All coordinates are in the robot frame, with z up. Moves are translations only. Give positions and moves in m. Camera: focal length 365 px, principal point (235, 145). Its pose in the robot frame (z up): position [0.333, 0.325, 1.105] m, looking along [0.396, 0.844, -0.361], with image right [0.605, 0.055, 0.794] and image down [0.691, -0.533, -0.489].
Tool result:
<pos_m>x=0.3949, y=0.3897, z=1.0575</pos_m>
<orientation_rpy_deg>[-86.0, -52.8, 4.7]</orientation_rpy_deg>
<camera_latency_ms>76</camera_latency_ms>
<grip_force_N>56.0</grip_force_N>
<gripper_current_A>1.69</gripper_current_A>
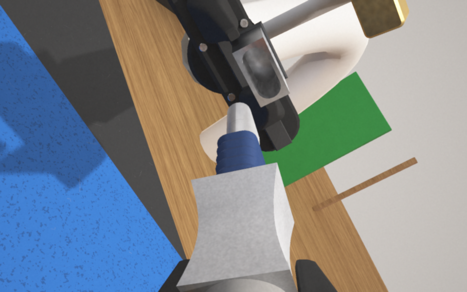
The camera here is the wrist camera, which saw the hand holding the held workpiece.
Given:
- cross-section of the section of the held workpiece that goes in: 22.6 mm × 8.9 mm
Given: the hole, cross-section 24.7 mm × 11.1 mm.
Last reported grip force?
56.0 N

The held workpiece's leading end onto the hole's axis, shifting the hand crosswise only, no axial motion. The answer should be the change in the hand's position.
x=-0.0039, y=0.0010, z=0.0136
